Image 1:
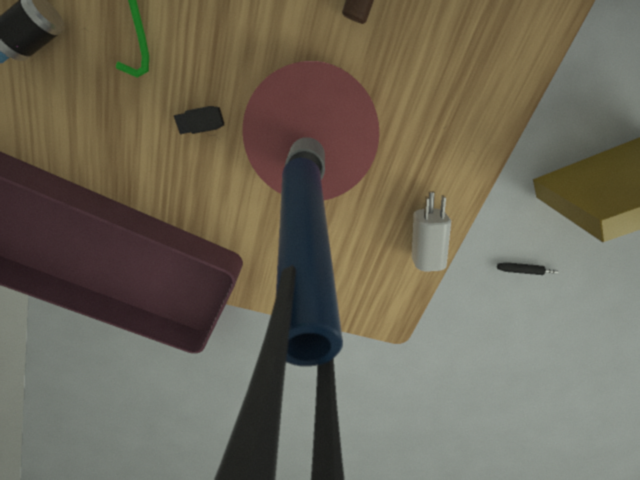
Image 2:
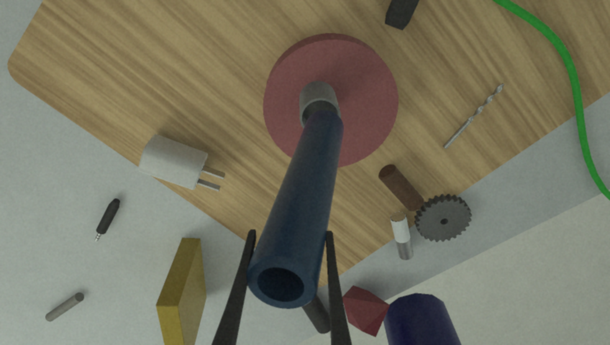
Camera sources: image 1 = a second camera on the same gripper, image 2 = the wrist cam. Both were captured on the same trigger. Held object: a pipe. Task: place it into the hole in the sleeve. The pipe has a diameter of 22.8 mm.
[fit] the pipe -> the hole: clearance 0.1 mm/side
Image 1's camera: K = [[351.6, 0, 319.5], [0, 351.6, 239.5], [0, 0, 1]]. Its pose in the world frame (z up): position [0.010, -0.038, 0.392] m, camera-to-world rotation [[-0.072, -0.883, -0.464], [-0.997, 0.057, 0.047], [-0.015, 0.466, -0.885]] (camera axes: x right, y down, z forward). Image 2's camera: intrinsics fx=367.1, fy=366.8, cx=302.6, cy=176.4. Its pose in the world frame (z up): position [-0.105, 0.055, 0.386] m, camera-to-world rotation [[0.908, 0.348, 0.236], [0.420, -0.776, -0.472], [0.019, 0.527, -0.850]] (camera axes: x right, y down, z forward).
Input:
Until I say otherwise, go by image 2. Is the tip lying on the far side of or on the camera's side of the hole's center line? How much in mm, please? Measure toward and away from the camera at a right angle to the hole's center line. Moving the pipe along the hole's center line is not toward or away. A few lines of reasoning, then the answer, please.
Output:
Image 2: tip at [324, 128], hole at [320, 117]
Image 1: tip at [301, 175], hole at [304, 169]
Let g be the gap along the axis, d the offset away from image 2's camera, and s the offset to the right in image 2
s ≈ 1.5 mm
In image 2 it looks 6.5 mm out along the axis: 0.39 g + 0.92 d - 0.01 s = 6.5
In image 1 it looks 4.1 mm out along the axis: 0.29 g - 0.74 d - 0.61 s = 4.1
Solving: g = 17.0 mm, d = -0.1 mm
So: camera's side, 0.1 mm

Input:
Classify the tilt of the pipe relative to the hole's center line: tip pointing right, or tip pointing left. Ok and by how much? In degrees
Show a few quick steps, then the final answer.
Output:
Tip at [324, 128]
50 mm back along its center line: [312, 170]
If it were straight, that would be at [331, 172]
The difference has a component of 18.5 px left
At about 2.12 px/mm, that's 18.5 / 2.12 = 8.7 mm
Its tail end leans asin(8.7 / 50) = 10° that way, so its tip points right
So: right, 10°

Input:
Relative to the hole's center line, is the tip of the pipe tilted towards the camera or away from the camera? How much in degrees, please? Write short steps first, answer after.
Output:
Tip at [324, 128]
50 mm back along its center line: [312, 170]
If it were straight, that would be at [331, 172]
The difference has a component of 4.0 px towards the camera
At about 1.81 px/mm, that's 4.0 / 1.81 = 2.2 mm
Its tail end leans asin(2.2 / 50) = 3° that way, so its tip points away from the camera
So: away, 3°

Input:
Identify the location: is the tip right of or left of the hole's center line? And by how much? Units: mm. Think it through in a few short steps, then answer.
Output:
Tip at [324, 128], hole at [320, 117]
Gap along the axis ≈ 17.1 mm
Pushed straight in, it lands at [322, 117]
Its miss has a component of 2.4 px right
Scale that way ≈ 1.6 px/mm
Offset = 2.4 / 1.6 = 1.5 mm
So: right, 1.5 mm
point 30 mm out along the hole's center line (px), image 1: [301, 184]
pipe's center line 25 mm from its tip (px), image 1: [302, 196]
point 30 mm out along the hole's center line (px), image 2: [323, 138]
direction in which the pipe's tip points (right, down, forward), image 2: [0.16, -0.51, 0.85]
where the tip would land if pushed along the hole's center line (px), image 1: [302, 167]
